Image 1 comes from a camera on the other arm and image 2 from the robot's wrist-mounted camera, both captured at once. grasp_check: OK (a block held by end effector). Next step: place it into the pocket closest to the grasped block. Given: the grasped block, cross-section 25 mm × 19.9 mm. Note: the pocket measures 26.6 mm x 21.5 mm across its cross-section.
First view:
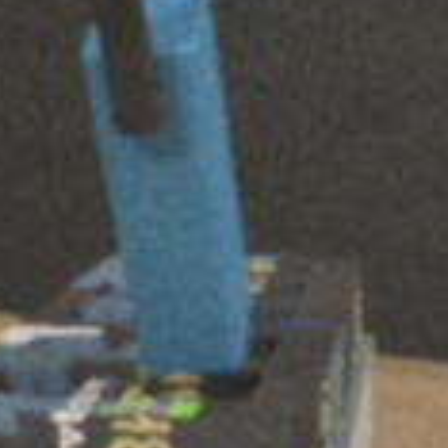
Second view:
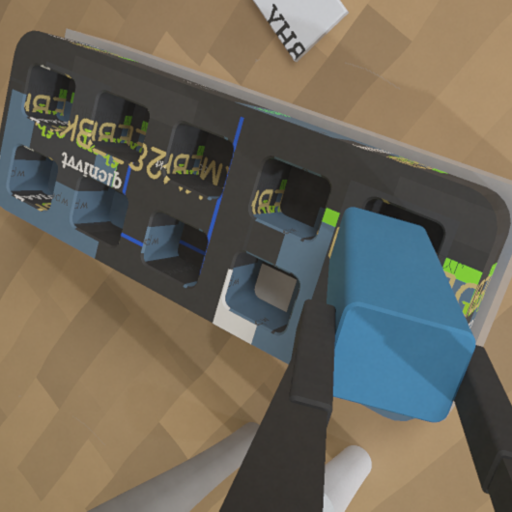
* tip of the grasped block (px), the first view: (198, 335)
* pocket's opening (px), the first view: (202, 382)
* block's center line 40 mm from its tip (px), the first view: (169, 163)
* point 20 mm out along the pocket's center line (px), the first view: (202, 283)
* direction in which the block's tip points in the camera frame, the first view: [0.13, 0.81, 0.58]
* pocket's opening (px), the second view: (394, 243)
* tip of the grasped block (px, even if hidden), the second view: (377, 247)
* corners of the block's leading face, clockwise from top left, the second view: (347, 206), (425, 229), (405, 286), (329, 265)
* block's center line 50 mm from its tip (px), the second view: (389, 320)
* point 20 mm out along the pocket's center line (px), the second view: (370, 250)
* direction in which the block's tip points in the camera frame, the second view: [0.02, -0.29, 0.96]
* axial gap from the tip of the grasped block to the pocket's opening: 9.3 mm
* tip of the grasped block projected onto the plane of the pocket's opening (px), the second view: (387, 244)
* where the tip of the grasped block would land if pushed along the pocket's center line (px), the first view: (198, 380)

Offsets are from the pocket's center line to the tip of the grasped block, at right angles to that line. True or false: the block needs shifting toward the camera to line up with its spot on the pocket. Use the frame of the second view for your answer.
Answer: True

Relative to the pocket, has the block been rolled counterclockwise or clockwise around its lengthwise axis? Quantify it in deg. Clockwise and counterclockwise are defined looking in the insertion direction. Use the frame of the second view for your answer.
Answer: counterclockwise, 1°

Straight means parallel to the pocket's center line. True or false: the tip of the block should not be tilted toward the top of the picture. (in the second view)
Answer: True

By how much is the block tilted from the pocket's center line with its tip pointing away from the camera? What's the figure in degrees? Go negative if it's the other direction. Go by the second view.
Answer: 20

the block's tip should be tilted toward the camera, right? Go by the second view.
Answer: yes

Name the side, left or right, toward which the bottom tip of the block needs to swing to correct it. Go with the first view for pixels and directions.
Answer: left

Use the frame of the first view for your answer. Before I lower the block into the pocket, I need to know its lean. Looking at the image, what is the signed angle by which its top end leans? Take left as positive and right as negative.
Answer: 7°
